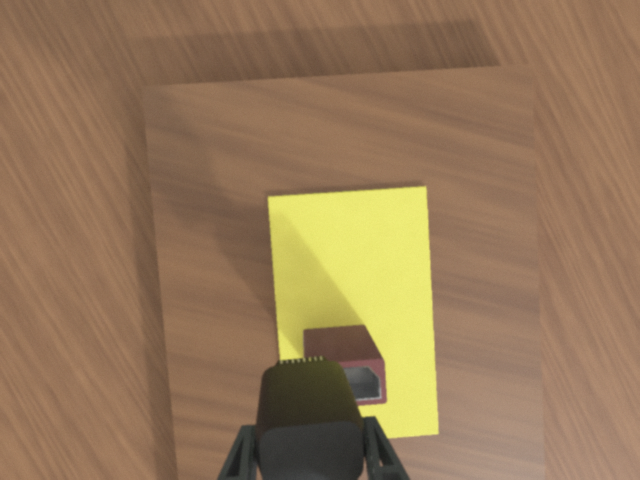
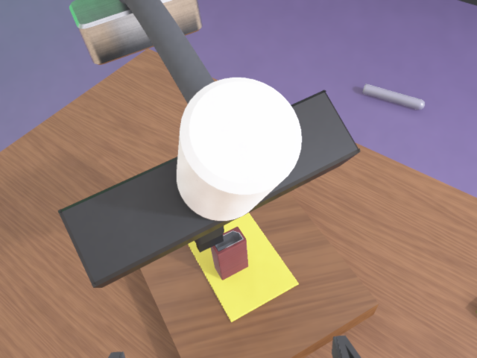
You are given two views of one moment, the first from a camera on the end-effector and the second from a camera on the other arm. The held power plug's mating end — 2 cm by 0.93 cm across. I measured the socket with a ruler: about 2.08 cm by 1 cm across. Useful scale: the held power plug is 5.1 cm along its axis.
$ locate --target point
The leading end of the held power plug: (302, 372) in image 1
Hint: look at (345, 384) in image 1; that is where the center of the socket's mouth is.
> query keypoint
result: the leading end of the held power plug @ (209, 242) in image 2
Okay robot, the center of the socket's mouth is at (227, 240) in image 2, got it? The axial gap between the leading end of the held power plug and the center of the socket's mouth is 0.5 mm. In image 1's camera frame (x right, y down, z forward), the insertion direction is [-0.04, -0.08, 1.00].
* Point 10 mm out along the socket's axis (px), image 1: (349, 397)
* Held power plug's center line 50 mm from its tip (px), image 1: (311, 453)
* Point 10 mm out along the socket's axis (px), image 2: (226, 233)
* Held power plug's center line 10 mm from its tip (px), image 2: (208, 235)
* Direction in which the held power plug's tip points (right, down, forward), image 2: [0.03, 0.65, 0.76]
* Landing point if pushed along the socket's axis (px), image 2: (209, 242)
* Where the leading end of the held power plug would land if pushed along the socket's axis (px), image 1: (302, 371)

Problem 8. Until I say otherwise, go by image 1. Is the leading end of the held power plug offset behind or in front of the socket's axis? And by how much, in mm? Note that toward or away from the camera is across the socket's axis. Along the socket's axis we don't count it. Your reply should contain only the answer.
In front, 6.1 mm

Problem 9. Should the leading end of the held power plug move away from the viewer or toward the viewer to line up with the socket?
Away

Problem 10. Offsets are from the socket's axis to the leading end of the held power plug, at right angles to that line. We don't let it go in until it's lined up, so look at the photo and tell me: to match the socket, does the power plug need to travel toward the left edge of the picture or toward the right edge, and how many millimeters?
Toward the right edge, 12.9 mm

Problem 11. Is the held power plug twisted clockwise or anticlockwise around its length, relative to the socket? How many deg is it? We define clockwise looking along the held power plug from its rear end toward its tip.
0°
